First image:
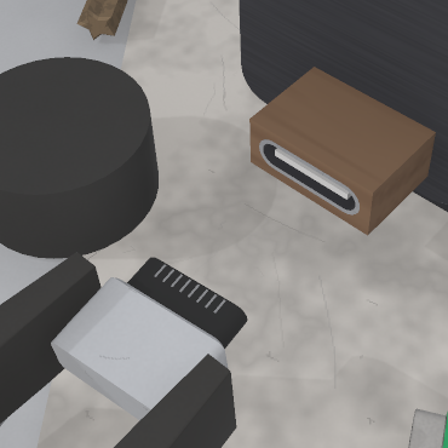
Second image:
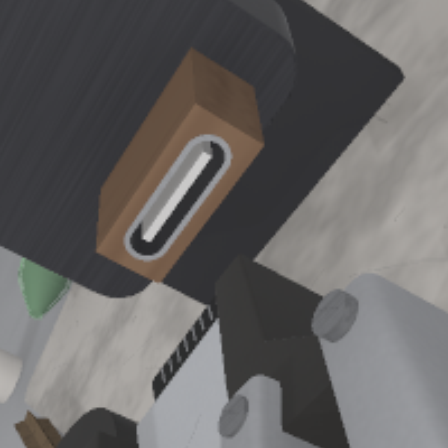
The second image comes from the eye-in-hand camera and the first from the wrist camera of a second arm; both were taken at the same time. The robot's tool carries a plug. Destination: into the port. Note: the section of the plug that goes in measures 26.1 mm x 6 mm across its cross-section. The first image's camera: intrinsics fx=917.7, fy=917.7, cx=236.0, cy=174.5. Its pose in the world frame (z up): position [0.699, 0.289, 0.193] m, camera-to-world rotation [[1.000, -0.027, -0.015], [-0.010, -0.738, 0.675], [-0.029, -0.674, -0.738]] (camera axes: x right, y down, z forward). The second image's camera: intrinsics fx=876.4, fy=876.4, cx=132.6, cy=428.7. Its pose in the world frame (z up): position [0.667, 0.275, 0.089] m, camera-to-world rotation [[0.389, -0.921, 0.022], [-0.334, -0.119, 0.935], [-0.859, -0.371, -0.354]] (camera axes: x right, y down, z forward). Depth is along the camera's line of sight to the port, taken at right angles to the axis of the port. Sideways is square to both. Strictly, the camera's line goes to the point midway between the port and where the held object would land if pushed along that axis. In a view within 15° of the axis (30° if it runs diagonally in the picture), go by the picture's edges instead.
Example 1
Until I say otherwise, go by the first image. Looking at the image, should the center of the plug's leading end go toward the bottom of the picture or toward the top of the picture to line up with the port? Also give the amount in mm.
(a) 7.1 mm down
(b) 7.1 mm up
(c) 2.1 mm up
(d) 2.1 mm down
c
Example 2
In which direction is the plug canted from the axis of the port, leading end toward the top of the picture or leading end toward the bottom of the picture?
up
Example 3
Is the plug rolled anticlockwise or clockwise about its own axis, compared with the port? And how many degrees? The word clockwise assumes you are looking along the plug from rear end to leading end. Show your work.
Across its leading end, its midline runs from (150, 260) to (247, 317)
Matched to the port, that would run from (150, 260) to (247, 318)
So it's rolled about 0°
Answer: 0°
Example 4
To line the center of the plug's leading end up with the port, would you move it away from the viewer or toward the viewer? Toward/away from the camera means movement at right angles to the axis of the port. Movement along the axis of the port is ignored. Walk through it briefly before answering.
The first image: leading end at (197, 288), port at (307, 176)
The second image: leading end at (204, 337), port at (175, 201)
Let g be the gap along the axis, d the offset away from the first image's camera, and s the offset downward in the first image
s ≈ 2.1 mm
In the first image it looks 32.7 mm out along the axis: 0.84 g + 0.54 d = 32.7
In the second image it looks 3.7 mm across the axis (right is positive): 0.45 d + 0.89 s = 3.7
Solving: g = 36.3 mm, d = 4.1 mm
Answer: toward
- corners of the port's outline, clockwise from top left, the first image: (263, 139), (355, 195), (353, 214), (263, 159)
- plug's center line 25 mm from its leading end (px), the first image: (120, 378)
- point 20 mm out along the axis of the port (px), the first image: (249, 229)
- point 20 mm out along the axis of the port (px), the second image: (177, 264)
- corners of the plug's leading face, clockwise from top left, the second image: (234, 266), (267, 282), (176, 400), (145, 387)
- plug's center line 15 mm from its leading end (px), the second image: (219, 399)
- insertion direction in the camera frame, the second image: [0.02, -0.71, 0.70]
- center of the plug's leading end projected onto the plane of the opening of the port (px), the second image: (196, 213)
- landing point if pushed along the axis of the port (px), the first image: (306, 189)
